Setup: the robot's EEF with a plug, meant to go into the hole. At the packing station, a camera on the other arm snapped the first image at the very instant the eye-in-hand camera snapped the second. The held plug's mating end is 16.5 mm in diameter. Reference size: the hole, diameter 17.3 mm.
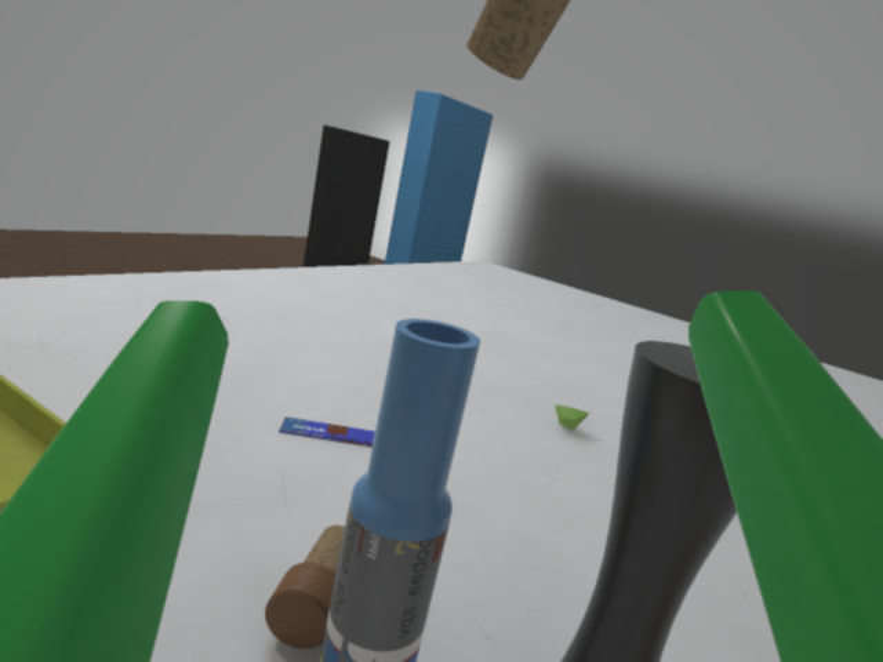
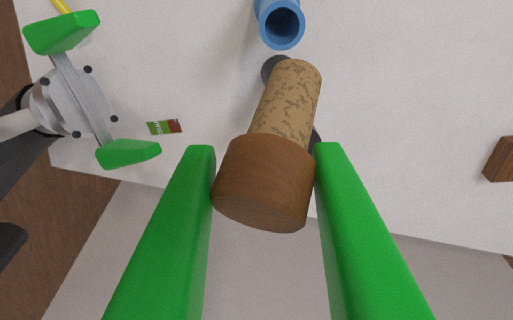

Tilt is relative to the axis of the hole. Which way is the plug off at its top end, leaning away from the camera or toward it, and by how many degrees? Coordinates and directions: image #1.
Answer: Toward the camera, 22°

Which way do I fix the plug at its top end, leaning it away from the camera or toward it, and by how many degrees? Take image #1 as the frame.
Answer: Away from the camera, 22°

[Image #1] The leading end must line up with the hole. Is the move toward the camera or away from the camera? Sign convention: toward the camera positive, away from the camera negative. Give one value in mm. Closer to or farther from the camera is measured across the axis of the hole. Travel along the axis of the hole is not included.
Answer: 0.1

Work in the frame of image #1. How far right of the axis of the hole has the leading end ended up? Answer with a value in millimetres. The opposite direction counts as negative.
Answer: -0.3

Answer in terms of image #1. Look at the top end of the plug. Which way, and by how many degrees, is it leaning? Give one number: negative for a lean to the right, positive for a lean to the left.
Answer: -17°

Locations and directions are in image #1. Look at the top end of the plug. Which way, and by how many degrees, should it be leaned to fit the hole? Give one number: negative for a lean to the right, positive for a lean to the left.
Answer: +17°

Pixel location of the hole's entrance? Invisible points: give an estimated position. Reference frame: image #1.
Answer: (438, 332)

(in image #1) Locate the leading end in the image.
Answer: (495, 61)

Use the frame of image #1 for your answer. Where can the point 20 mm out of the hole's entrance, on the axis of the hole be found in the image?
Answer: (454, 259)

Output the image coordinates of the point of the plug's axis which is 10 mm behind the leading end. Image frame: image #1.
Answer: (517, 19)

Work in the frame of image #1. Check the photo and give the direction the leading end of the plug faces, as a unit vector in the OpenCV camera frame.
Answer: [-0.45, 0.67, 0.59]

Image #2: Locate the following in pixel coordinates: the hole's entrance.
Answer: (282, 26)

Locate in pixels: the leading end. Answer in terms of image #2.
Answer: (296, 79)

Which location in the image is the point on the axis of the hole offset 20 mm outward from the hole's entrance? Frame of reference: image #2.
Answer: (284, 37)

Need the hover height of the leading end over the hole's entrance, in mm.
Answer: 67.5

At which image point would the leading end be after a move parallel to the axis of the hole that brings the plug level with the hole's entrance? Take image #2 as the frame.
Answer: (282, 26)

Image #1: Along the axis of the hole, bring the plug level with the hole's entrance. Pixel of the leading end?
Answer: (437, 332)

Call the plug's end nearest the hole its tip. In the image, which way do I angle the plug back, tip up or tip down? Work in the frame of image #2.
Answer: Tip down

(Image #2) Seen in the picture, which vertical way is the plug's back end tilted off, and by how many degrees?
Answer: Down, 23°
